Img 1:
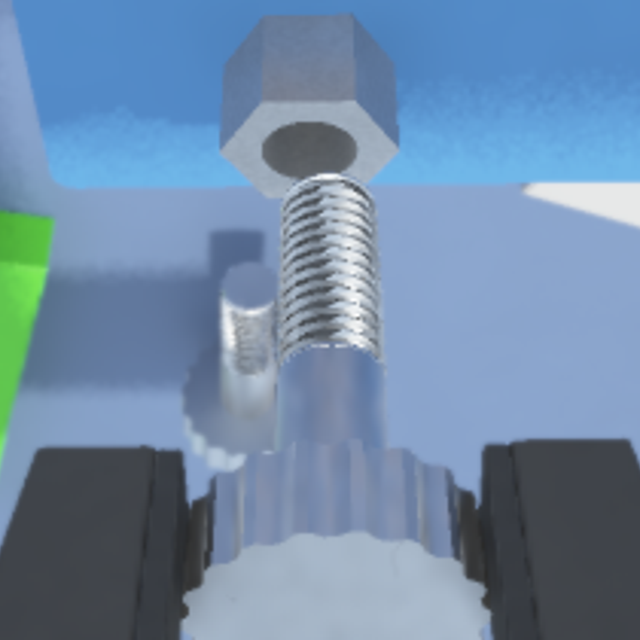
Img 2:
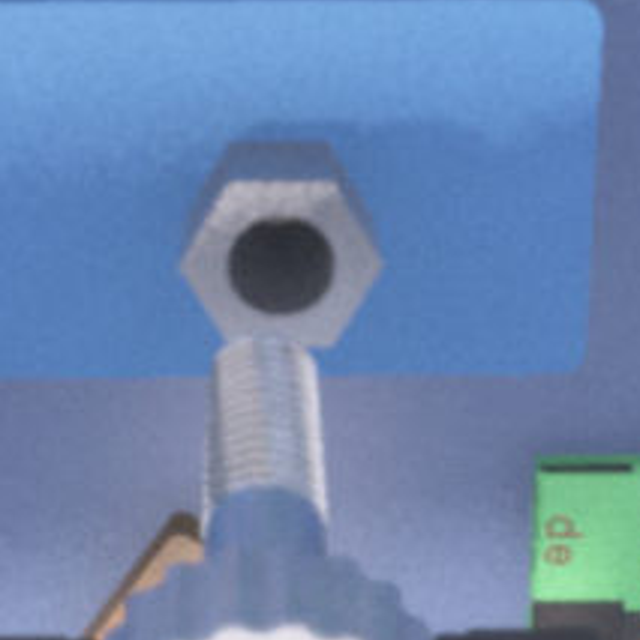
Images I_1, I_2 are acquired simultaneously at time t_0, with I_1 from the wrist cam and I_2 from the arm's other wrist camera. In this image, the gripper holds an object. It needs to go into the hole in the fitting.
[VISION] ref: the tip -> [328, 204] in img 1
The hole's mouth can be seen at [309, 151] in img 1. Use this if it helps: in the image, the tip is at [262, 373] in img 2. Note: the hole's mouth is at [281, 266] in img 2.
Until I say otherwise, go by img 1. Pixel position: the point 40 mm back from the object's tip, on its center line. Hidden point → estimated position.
[335, 581]
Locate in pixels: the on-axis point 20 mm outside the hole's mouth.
[310, 313]
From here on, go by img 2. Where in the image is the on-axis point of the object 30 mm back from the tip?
[266, 615]
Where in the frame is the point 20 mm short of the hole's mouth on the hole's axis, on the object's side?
[285, 359]
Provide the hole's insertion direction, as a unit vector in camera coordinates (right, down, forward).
[0.00, -0.25, 0.97]
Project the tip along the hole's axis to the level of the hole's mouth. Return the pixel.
[261, 321]
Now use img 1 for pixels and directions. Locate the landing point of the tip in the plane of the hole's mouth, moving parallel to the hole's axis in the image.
[327, 118]
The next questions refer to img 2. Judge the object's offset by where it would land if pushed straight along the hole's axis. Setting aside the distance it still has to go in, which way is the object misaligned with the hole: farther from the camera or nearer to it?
Farther
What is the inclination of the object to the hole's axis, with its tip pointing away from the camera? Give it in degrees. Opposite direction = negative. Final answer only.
-9
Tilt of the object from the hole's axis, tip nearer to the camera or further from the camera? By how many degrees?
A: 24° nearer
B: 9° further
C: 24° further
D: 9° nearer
D
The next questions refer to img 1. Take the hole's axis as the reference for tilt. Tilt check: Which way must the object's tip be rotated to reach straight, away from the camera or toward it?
The tip must be rotated 9° toward the camera.
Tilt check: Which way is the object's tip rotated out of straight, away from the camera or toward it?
The tip is rotated 9° away from the camera.
